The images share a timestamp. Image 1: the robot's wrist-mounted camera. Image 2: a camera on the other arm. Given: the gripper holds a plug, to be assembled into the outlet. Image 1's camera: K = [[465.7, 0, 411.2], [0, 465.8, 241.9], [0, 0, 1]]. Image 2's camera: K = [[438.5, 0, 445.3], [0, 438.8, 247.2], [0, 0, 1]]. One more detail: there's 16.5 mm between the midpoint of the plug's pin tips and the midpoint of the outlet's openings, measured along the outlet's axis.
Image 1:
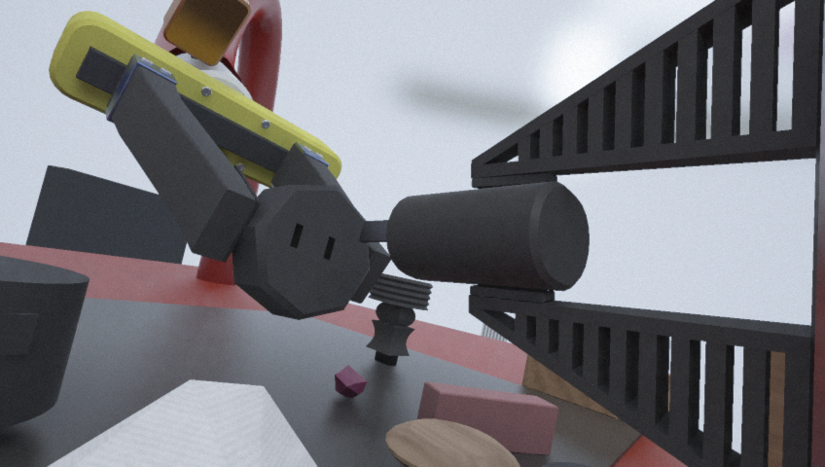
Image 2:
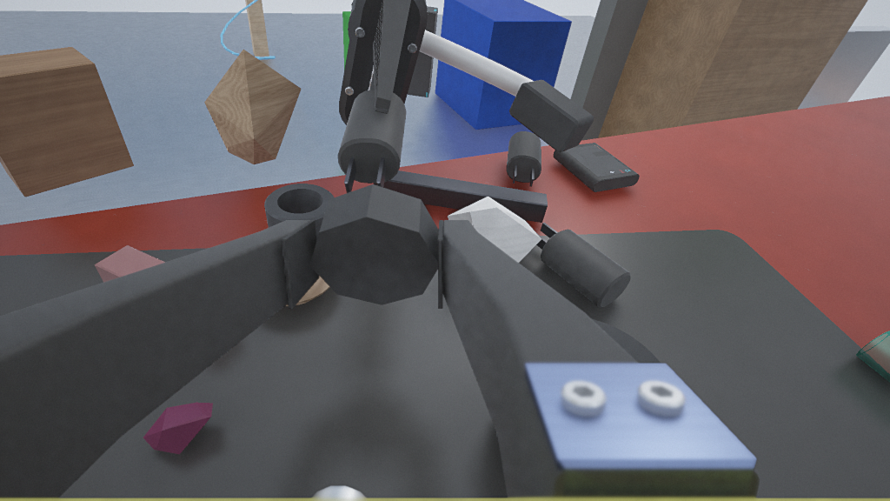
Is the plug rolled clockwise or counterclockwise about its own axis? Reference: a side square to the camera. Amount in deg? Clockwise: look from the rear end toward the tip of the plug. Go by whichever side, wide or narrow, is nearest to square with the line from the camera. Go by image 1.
20 degrees clockwise

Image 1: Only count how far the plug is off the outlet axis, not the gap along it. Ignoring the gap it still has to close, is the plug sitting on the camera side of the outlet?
No

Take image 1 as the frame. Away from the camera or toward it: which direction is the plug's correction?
Toward the camera.

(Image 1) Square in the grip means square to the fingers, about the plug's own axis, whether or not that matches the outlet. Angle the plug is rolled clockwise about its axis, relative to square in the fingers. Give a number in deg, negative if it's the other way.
19

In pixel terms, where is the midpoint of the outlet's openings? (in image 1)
(313, 242)

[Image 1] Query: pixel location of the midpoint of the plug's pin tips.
(377, 238)

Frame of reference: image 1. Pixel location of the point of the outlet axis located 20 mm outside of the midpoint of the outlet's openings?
(352, 242)

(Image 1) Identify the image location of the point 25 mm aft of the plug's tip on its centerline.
(437, 238)

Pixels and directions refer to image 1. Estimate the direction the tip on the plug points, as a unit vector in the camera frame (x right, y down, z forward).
[-0.71, 0.00, 0.70]

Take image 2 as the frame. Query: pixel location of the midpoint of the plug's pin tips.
(363, 188)

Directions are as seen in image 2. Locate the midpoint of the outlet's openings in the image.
(389, 226)

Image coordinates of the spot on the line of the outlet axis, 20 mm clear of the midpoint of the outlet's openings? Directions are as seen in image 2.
(394, 192)

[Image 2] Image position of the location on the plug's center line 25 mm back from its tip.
(370, 153)

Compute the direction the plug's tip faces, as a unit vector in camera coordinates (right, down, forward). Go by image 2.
[0.00, 0.72, -0.70]

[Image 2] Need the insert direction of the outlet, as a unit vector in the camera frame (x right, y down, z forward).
[0.00, 0.72, -0.70]

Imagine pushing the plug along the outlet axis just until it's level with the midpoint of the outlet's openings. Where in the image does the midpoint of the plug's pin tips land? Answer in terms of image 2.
(357, 216)

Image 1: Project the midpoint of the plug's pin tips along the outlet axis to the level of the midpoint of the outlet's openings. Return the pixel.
(345, 239)
